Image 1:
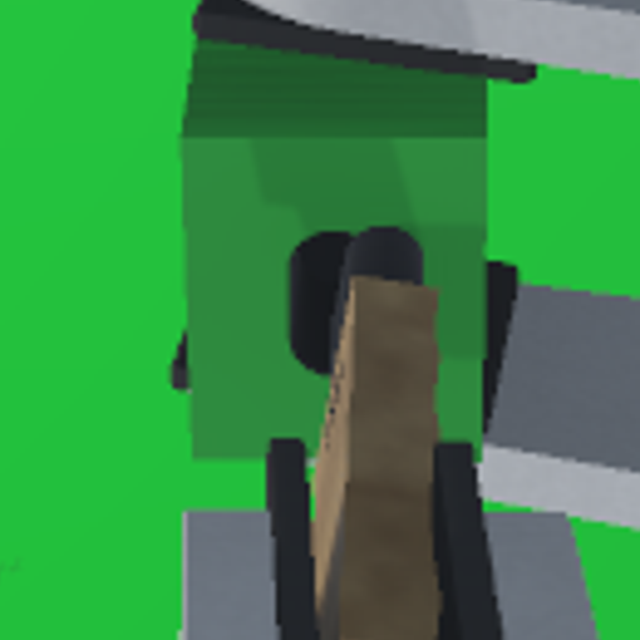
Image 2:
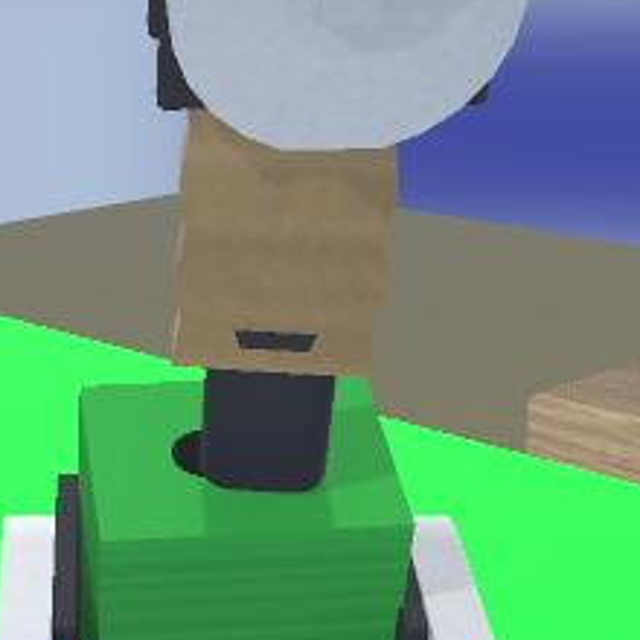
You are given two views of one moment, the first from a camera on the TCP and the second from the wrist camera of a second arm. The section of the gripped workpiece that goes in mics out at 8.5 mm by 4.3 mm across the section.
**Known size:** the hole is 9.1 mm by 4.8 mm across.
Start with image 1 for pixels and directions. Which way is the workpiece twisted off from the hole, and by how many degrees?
Clockwise, 10°
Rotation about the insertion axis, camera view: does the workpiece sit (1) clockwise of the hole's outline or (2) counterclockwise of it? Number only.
1
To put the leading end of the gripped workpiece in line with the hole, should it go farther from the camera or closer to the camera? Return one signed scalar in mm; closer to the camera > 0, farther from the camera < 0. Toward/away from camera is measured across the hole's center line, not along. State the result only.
-1.2
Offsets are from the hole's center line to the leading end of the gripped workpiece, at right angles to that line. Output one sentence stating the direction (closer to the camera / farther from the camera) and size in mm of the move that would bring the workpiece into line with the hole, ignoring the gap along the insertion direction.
Move it 1.2 mm farther from the camera.
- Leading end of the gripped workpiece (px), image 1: [378, 288]
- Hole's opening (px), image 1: [334, 304]
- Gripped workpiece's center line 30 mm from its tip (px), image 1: [367, 611]
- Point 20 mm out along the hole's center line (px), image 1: [323, 508]
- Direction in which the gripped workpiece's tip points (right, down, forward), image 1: [0.08, -0.51, 0.86]
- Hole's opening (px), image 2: [239, 451]
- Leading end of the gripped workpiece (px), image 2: [261, 471]
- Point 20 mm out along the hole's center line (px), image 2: [259, 203]
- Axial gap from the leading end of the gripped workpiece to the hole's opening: 0.2 mm
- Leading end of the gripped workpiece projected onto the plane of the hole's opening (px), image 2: [261, 473]
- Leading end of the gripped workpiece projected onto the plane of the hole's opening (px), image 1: [378, 287]
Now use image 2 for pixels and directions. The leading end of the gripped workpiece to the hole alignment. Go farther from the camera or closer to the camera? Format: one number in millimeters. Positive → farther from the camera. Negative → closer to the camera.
+2.1
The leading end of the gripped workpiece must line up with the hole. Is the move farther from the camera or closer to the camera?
Farther
